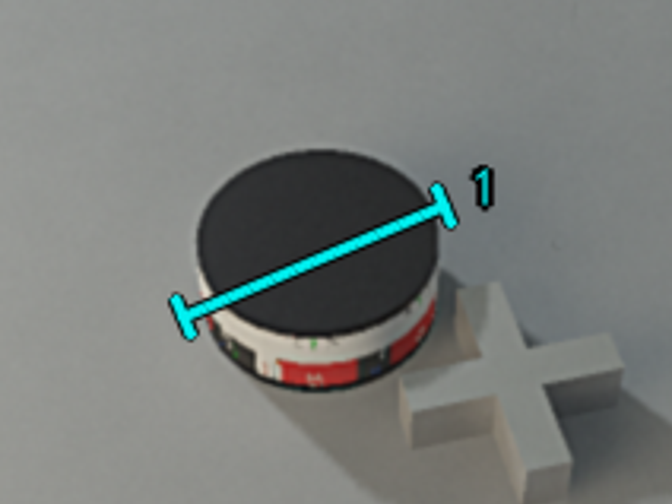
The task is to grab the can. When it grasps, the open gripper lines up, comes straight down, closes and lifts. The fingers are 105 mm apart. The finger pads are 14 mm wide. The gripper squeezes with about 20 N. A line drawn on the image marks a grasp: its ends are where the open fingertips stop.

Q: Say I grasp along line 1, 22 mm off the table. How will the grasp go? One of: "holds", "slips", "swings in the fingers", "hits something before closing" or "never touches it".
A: holds
